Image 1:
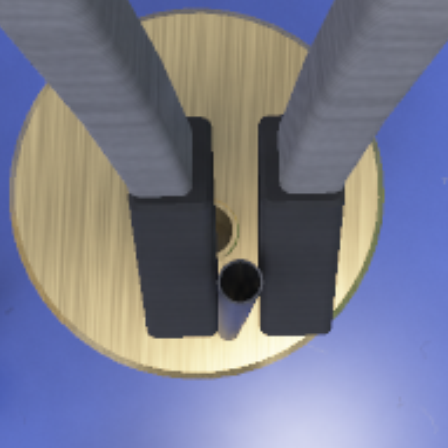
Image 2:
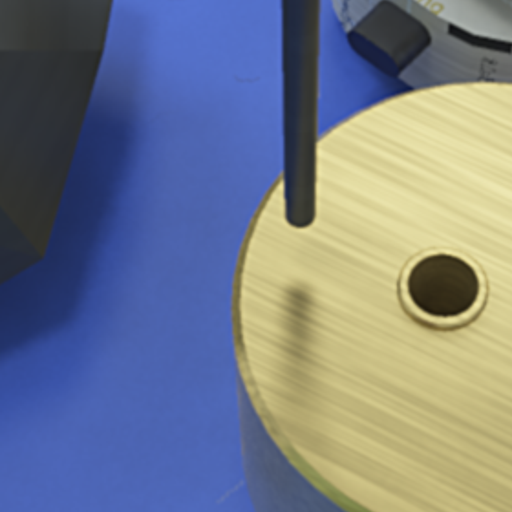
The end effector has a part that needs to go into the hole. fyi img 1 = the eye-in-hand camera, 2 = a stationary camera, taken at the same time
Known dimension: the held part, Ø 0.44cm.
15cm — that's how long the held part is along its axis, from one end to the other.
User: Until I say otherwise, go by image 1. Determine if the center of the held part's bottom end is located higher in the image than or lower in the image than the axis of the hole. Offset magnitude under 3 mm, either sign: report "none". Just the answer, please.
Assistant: Lower
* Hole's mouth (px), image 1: (207, 230)
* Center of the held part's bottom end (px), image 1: (228, 329)
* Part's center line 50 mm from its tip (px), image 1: (231, 320)
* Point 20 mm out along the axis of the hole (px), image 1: (206, 219)
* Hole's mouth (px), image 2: (443, 285)
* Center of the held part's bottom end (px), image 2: (300, 214)
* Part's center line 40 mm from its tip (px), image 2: (300, 38)
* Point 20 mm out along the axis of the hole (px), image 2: (456, 213)
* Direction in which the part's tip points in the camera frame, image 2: [-0.01, 0.41, 0.91]
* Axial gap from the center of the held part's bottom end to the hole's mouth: 10.3 mm
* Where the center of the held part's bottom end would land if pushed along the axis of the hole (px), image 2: (299, 251)
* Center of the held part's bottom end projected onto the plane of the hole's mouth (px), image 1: (228, 331)

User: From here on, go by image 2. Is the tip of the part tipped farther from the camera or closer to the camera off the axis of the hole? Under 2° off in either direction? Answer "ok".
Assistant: ok
